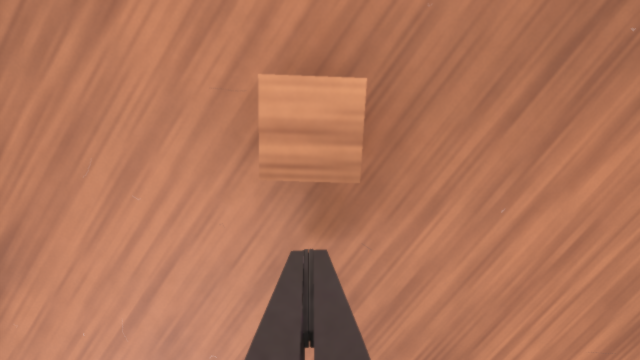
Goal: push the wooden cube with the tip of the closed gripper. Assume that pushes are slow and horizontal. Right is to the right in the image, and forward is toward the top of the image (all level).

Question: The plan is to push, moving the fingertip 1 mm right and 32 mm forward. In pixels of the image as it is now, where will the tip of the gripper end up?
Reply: (311, 149)

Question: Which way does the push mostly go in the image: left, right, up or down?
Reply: up

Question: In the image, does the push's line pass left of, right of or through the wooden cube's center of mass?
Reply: Through it

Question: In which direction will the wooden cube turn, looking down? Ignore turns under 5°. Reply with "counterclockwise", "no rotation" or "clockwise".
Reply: no rotation
